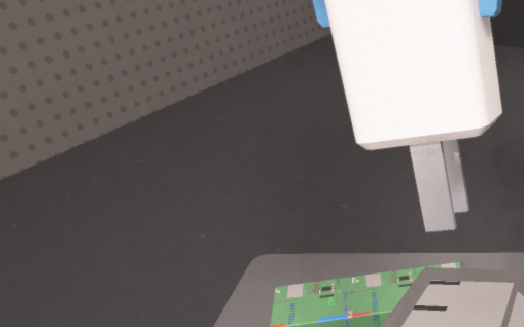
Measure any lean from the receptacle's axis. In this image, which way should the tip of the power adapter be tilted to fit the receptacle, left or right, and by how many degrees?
Left, 5.9 degrees
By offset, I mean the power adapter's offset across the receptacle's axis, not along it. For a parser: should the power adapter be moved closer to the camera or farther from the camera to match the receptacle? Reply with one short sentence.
It should be moved closer to the camera.
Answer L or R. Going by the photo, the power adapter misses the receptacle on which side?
R
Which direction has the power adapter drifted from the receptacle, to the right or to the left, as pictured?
It has drifted to the right.
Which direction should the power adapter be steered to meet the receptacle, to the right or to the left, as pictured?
It should be steered to the left.
